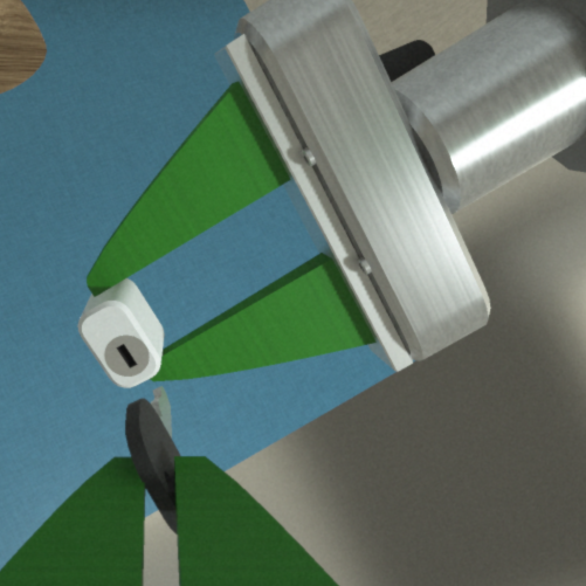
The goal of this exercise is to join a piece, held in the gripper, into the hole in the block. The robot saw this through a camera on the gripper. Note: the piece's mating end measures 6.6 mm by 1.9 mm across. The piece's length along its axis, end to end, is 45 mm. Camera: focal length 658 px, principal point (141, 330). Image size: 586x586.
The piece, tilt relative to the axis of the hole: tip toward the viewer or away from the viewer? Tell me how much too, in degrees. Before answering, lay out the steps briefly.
If it were straight, the piece would be seen about 27° from end-on
It's seen about 25° from end-on
Its rear end leans 27 - 25 = 2° toward the viewer, so its tip points away from the viewer
Final answer: 2° away
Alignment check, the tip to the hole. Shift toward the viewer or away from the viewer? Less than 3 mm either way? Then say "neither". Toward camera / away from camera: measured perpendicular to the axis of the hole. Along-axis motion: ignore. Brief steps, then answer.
Tip at (160, 390), hole at (126, 356)
Gap along the axis ≈ 27.1 mm
Pushed straight in, it lands at (165, 346)
Its miss has a component of 16.5 px toward the viewer
Scale that way ≈ 3.32 px/mm
Offset = 16.5 / 3.32 = 5.0 mm
Final answer: away
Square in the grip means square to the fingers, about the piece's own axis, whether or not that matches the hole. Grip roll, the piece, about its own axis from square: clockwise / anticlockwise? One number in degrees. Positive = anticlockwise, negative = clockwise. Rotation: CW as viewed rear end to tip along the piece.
+26
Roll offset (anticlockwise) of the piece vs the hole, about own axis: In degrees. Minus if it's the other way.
-4
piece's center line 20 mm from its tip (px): (161, 431)
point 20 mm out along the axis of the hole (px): (118, 388)
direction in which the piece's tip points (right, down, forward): [0.02, -0.33, 0.94]
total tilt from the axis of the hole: 4°
